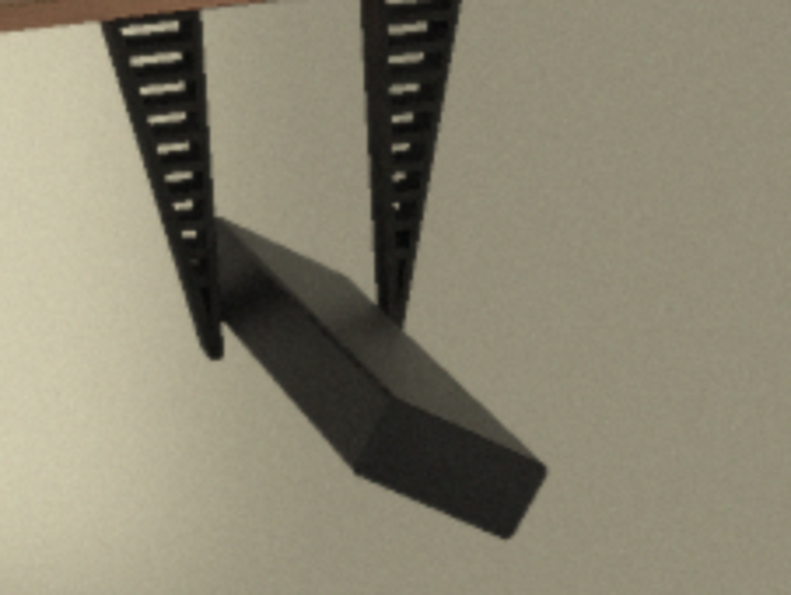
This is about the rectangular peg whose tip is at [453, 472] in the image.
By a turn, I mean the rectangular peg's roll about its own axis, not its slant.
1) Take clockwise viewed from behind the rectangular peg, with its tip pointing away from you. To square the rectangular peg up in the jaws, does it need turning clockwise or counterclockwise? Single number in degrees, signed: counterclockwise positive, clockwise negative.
-32
